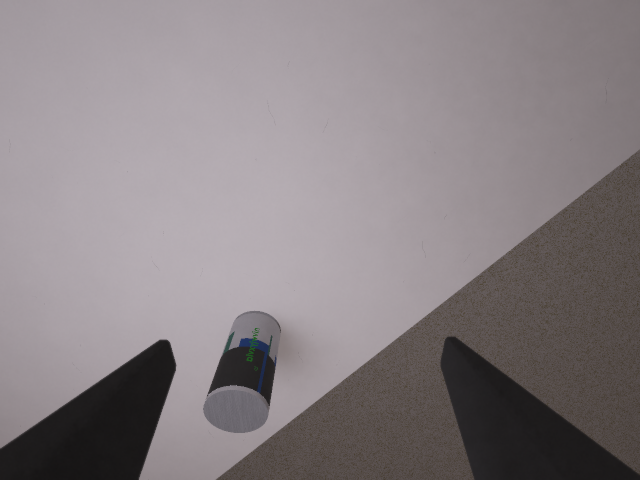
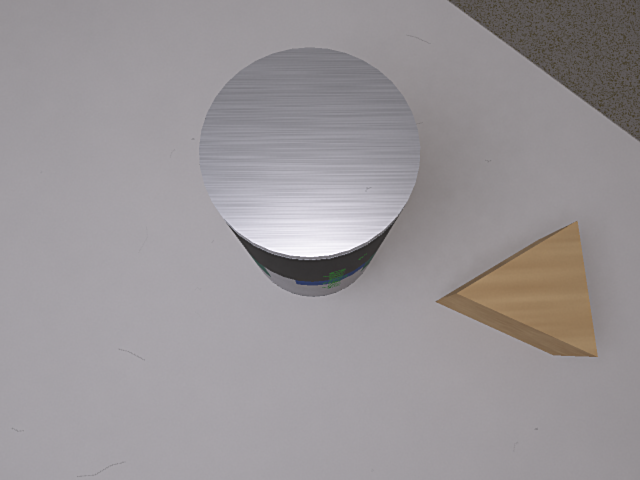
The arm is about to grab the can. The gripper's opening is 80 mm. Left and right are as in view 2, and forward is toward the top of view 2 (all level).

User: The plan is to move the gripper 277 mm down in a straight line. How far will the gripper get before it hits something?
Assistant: About 270 mm
